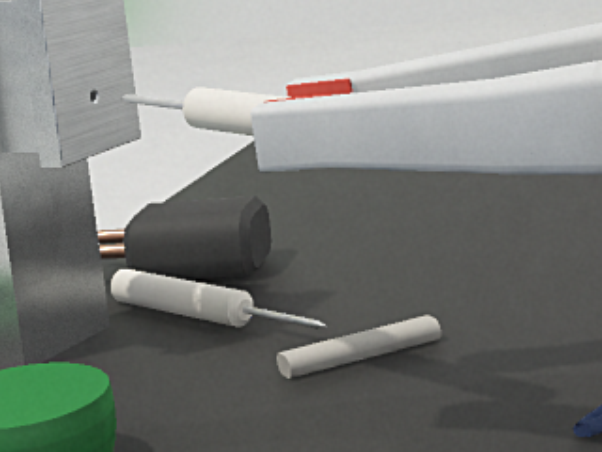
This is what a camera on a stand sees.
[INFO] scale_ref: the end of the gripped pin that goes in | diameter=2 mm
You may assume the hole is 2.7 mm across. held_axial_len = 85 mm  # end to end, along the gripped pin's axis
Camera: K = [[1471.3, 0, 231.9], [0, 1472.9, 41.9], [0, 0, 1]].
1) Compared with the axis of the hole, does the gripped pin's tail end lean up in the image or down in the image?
down

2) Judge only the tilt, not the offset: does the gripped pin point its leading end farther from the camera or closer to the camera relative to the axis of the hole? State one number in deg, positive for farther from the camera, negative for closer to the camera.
17

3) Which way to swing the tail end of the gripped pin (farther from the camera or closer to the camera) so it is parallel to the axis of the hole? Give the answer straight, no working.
farther

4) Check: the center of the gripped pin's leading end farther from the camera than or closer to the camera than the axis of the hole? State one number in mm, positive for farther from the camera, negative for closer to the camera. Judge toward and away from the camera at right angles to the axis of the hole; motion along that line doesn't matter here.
0.6

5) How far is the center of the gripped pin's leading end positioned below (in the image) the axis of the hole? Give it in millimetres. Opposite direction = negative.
0.5
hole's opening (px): (94, 96)
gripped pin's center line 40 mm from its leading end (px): (219, 110)
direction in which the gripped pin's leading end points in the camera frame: [-0.64, -0.05, 0.77]
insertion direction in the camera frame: [-0.84, 0.04, 0.55]
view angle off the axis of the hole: 51 degrees
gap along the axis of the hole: 8.0 mm
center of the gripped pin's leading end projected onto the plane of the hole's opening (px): (95, 98)
